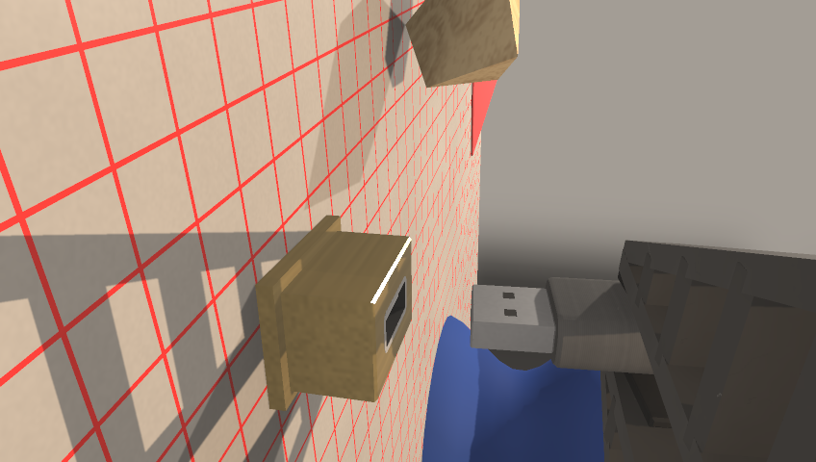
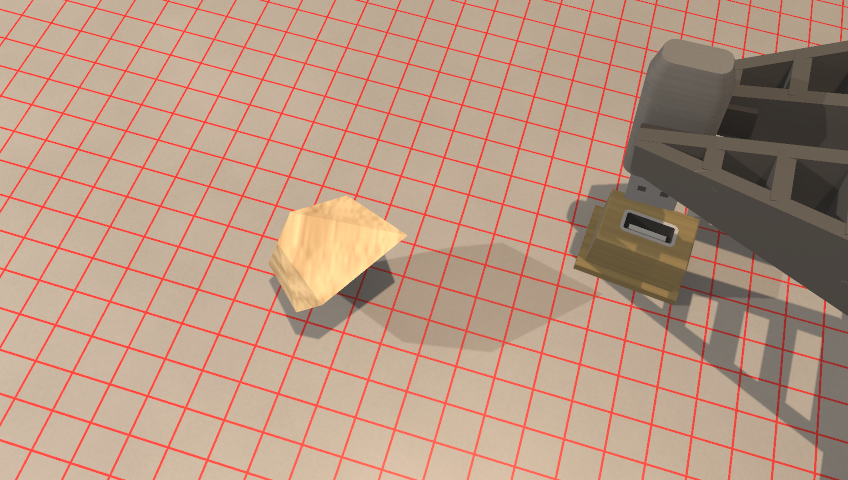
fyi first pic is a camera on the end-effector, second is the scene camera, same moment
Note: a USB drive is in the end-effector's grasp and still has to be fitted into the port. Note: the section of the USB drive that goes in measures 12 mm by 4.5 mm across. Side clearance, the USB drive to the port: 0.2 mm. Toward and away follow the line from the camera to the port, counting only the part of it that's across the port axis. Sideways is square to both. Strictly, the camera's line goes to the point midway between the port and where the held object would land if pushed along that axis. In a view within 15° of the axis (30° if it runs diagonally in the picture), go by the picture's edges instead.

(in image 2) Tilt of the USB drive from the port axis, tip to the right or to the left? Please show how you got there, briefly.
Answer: Tip at (650, 197)
30 mm back along its center line: (677, 116)
If it were straight, that would be at (693, 123)
The difference has a component of 16.6 px to the left
At about 4.89 px/mm, that's 16.6 / 4.89 = 3.4 mm
Its back end leans asin(3.4 / 30) = 7° that way, so its tip points to the right
Answer: right
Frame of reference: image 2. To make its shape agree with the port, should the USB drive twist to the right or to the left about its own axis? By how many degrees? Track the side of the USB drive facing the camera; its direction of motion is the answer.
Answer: 1° left
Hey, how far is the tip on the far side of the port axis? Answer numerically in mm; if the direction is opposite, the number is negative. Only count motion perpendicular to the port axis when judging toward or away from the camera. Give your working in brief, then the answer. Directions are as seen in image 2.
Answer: Image 2: tip at (650, 197), port at (649, 227)
Image 1: tip at (471, 314), port at (396, 312)
Let g be the gap along the axis, d the offset away from image 2's camera, and s the offset to the right in image 2
s ≈ -3.4 mm
In image 2 it looks 6.4 mm out along the axis: 0.56 g + 0.83 d + 0.01 s = 6.4
In image 1 it looks 11.6 mm out along the axis: 0.98 g + 0.07 d - 0.2 s = 11.6
Solving: g = 11.1 mm, d = 0.2 mm
Answer: 0.2
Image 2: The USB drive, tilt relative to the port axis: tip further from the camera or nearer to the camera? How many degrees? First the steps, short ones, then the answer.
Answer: Tip at (650, 197)
30 mm back along its center line: (677, 116)
If it were straight, that would be at (693, 123)
The difference has a component of 0.1 px nearer to the camera
At about 3.72 px/mm, that's 0.1 / 3.72 = 0.0 mm
Its back end leans asin(0.0 / 30) = 0° that way
Answer: 0°
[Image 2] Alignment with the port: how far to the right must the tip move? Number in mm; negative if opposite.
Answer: 3.4
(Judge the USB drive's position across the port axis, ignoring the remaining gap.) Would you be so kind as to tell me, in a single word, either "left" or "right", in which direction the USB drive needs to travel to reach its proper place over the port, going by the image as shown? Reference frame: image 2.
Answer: right
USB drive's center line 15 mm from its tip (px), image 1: (570, 320)
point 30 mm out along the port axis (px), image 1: (601, 333)
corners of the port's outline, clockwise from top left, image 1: (404, 280), (405, 307), (386, 348), (385, 318)
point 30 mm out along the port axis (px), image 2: (689, 161)
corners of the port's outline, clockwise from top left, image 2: (627, 211), (675, 228), (670, 244), (622, 227)
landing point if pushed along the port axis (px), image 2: (637, 220)
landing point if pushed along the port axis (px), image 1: (401, 307)
